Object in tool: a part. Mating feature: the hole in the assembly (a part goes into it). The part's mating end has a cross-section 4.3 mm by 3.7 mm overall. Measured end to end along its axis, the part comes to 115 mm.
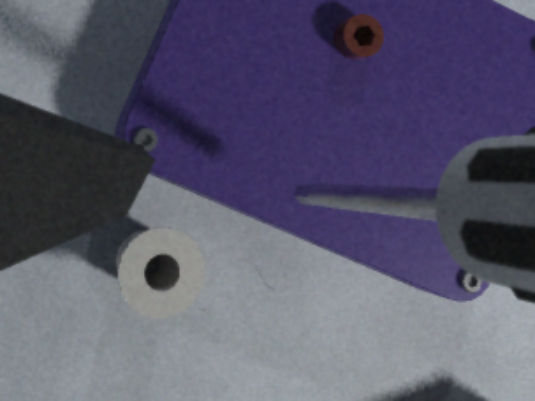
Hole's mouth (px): (364, 35)
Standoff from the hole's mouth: 10 mm
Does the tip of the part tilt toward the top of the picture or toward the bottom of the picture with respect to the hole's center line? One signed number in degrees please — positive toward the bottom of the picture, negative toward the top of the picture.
+1
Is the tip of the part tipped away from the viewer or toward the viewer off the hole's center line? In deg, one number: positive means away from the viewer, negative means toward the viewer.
+1
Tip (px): (303, 193)
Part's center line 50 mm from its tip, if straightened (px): (414, 207)
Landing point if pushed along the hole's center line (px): (287, 191)
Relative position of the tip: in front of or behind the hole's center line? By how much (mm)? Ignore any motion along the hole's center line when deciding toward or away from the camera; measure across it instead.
In front, 23 mm
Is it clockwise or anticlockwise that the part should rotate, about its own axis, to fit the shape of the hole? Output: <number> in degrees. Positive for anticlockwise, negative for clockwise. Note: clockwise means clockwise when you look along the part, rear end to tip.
-5
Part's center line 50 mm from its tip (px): (405, 201)
